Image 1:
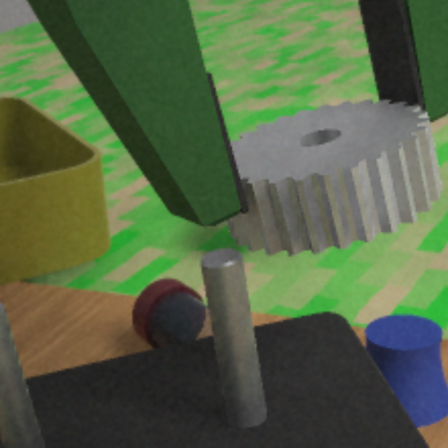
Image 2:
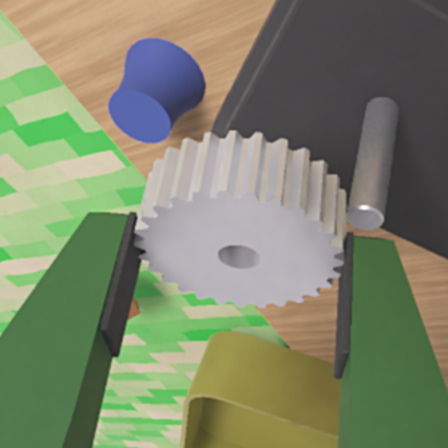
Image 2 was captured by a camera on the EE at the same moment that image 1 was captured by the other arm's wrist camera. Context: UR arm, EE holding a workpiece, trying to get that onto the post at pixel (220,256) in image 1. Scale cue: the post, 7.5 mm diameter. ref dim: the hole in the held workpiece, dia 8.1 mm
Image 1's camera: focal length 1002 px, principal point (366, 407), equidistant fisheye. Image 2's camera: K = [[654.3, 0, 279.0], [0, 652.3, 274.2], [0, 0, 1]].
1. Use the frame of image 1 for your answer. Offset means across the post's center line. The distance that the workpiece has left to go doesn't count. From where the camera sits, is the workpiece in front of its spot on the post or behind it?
behind
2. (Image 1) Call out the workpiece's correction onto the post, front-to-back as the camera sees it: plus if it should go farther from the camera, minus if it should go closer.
-10.5 mm
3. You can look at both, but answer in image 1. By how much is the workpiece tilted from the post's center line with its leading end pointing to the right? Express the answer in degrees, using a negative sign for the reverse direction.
7.0
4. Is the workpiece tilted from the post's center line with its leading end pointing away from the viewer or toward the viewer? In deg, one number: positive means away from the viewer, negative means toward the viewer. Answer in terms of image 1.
0.7
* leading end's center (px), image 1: (335, 205)
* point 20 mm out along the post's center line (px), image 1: (203, 147)
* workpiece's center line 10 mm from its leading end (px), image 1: (323, 154)
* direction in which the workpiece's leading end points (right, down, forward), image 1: [0.20, 0.81, 0.55]
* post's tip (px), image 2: (364, 219)
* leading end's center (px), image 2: (247, 201)
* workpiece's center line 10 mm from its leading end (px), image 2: (241, 242)
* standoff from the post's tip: 2.6 mm
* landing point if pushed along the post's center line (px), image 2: (249, 191)
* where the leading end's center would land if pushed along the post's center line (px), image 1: (336, 218)
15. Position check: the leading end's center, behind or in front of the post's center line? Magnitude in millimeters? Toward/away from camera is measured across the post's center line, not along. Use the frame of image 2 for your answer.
in front, 0.6 mm
